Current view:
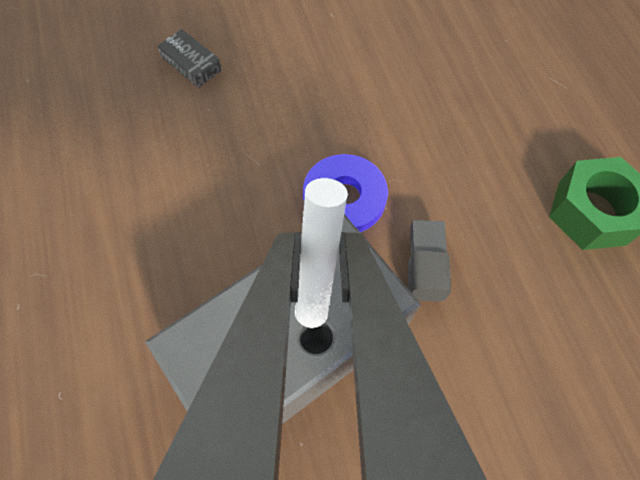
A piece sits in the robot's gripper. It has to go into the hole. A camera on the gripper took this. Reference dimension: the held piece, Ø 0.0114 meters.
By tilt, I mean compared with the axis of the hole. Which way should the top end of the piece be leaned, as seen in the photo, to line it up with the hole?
Left
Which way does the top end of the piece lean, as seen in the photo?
Right
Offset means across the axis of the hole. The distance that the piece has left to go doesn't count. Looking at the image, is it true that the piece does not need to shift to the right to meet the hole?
No
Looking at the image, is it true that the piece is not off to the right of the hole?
Yes
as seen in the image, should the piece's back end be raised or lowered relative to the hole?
it should be lowered.
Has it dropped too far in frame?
No
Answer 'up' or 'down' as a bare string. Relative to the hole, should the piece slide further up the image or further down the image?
down
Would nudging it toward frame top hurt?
Yes
